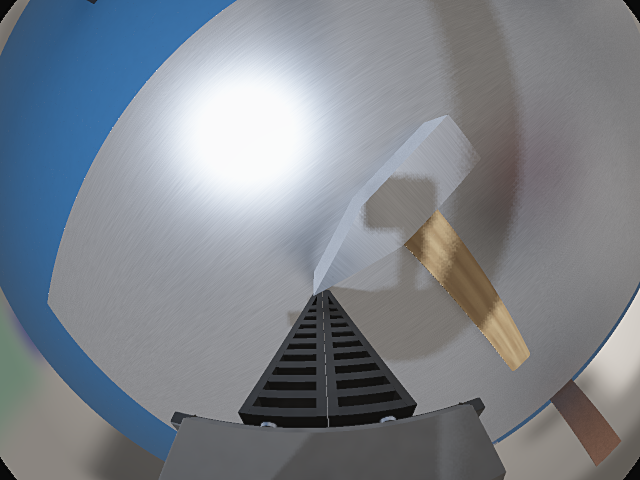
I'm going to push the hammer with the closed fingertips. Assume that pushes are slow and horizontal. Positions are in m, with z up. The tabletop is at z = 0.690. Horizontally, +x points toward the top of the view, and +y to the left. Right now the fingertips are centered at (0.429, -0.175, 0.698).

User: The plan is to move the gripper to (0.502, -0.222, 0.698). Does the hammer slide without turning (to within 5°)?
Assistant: No.

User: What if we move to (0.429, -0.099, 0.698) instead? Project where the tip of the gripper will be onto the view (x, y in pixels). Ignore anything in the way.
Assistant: (212, 293)

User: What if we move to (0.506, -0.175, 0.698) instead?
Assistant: (322, 174)

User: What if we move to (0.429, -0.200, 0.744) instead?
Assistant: (375, 341)
